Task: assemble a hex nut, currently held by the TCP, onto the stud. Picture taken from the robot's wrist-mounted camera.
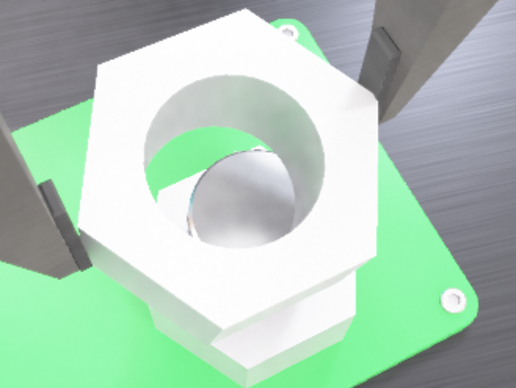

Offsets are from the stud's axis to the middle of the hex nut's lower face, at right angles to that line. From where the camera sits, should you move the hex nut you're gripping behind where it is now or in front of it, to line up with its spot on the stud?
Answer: Behind

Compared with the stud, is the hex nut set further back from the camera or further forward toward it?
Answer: Further forward

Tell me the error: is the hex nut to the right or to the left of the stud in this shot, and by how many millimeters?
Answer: To the left, 6 millimeters

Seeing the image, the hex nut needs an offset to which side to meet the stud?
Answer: The right

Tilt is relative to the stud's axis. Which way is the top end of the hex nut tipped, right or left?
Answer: It's tipped right.

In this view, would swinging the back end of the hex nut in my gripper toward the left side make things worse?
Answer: No

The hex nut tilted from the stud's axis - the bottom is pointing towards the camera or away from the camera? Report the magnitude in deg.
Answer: Away, 6°

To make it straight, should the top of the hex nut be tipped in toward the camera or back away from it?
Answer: It should be tipped 6 degrees back away from the camera.
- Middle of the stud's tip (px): (256, 209)
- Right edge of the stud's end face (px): (321, 211)
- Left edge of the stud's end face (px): (192, 208)
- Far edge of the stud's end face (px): (257, 151)
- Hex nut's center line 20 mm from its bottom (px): (234, 159)
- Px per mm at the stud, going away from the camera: 5.6
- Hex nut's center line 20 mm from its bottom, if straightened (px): (216, 143)
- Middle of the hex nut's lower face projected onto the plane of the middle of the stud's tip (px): (218, 225)
